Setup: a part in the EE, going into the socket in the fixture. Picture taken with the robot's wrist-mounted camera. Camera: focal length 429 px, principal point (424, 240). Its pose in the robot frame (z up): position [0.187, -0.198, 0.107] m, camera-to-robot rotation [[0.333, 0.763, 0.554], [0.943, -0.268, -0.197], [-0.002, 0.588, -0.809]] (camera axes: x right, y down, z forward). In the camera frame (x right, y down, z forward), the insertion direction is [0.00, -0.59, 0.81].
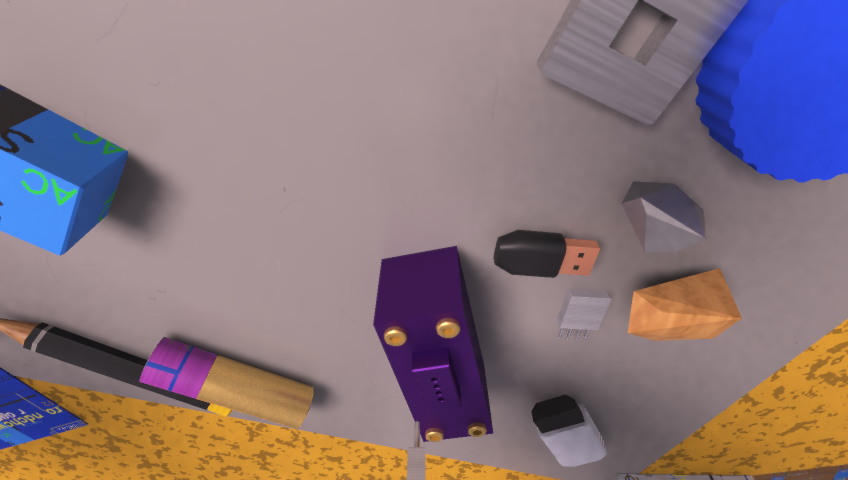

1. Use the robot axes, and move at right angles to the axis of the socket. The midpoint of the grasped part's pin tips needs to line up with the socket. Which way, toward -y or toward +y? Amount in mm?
4.8 mm +y
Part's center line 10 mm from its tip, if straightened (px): (416, 469)
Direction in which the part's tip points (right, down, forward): [0.00, -0.61, 0.79]
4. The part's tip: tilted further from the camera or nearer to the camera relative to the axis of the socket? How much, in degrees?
1° nearer
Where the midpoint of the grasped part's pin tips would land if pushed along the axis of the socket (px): (418, 384)
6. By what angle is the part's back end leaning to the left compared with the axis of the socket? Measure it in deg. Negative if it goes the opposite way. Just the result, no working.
0
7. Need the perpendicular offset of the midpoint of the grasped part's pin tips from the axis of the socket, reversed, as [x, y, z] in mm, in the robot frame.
[4.8, 4.8, 0.0]
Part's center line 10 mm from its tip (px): (416, 469)
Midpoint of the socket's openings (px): (437, 390)
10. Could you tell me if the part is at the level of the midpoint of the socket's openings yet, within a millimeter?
No
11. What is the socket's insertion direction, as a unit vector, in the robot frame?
[0.00, 0.00, -1.00]
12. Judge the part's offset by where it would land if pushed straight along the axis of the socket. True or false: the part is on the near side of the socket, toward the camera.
True
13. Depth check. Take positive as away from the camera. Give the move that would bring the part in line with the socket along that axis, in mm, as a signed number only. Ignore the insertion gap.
+3.0
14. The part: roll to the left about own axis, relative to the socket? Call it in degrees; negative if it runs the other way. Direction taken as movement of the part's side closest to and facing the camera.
-13
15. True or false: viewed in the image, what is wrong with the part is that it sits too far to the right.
False
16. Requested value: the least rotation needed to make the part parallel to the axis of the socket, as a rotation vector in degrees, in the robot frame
[-1, -1, 0]
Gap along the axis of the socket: 15.8 mm
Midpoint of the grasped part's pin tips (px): (417, 432)
